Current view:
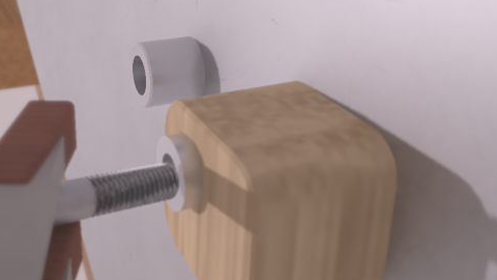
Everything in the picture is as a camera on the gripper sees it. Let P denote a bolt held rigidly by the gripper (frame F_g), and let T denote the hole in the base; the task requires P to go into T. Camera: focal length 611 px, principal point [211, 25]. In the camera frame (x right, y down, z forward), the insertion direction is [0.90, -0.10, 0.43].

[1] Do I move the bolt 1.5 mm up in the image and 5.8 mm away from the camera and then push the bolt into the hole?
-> Not yet. Swing the bolt's back end 20.5 deg away from the camera, pivoting on its tip. Then make that move, and push it straight in.

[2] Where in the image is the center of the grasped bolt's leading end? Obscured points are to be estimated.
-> [168, 180]

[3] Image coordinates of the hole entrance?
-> [169, 173]

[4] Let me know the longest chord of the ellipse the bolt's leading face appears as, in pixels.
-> 36 px

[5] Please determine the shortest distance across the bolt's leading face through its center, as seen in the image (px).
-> 23 px

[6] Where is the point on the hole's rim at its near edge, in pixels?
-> [176, 171]

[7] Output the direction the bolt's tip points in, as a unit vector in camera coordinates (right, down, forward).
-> [0.71, 0.02, 0.70]

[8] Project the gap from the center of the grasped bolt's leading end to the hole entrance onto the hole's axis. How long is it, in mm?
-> 2.7 mm

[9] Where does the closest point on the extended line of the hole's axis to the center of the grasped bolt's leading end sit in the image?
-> [158, 175]

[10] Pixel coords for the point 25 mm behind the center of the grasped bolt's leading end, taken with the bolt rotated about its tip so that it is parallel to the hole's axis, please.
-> [51, 206]

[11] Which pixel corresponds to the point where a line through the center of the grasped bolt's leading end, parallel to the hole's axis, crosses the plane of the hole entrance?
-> [179, 178]

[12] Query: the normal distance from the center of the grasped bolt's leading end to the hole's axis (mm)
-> 6.0 mm
